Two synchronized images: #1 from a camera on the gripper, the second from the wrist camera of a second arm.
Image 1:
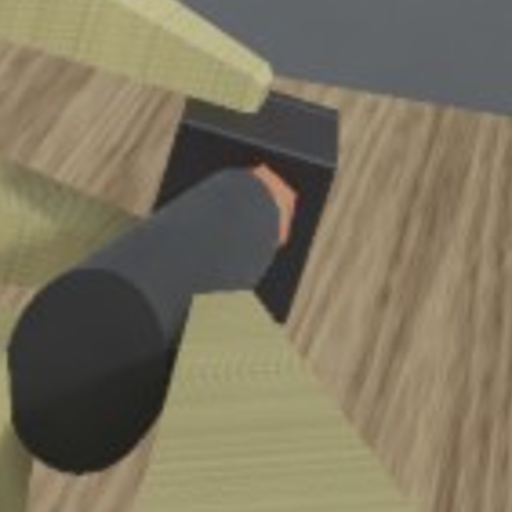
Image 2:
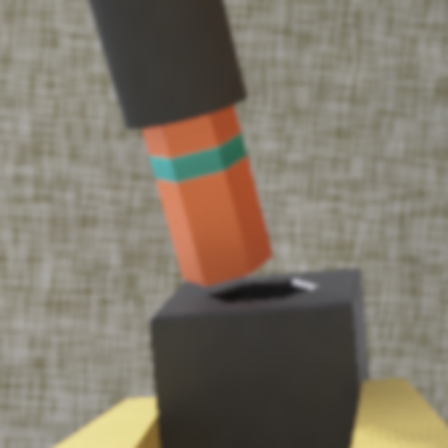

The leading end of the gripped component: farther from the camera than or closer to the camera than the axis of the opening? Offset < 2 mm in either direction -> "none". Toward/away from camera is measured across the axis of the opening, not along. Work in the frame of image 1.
closer

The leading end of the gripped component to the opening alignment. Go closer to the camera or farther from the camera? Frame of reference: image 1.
farther

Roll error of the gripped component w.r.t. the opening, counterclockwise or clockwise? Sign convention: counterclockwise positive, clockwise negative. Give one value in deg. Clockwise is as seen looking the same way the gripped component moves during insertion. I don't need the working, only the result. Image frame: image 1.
6

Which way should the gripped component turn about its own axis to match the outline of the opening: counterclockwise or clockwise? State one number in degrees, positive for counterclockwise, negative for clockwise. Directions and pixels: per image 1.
-6

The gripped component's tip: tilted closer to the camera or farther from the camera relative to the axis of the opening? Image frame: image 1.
farther

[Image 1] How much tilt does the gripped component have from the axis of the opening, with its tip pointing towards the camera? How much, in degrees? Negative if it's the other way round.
-10

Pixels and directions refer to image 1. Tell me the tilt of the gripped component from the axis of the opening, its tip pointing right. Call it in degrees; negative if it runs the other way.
7
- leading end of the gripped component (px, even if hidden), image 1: [255, 206]
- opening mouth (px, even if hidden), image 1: [233, 223]
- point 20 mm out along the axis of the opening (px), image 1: [222, 283]
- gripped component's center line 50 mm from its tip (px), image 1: [178, 281]
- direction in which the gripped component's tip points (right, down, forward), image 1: [0.11, 0.01, 0.99]
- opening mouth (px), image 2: [261, 290]
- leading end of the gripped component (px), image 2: [229, 268]
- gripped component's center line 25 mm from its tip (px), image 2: [172, 57]
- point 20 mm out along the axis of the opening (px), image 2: [247, 113]
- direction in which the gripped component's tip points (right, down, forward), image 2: [0.22, 0.95, 0.21]
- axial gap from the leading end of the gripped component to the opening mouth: 2 mm
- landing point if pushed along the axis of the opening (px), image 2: [230, 290]
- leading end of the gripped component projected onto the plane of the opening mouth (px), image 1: [256, 200]

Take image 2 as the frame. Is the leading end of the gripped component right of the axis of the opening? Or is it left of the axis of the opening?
left

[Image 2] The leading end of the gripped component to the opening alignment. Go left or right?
right

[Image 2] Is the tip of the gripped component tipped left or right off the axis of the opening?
right

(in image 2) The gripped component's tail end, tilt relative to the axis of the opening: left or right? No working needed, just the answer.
left
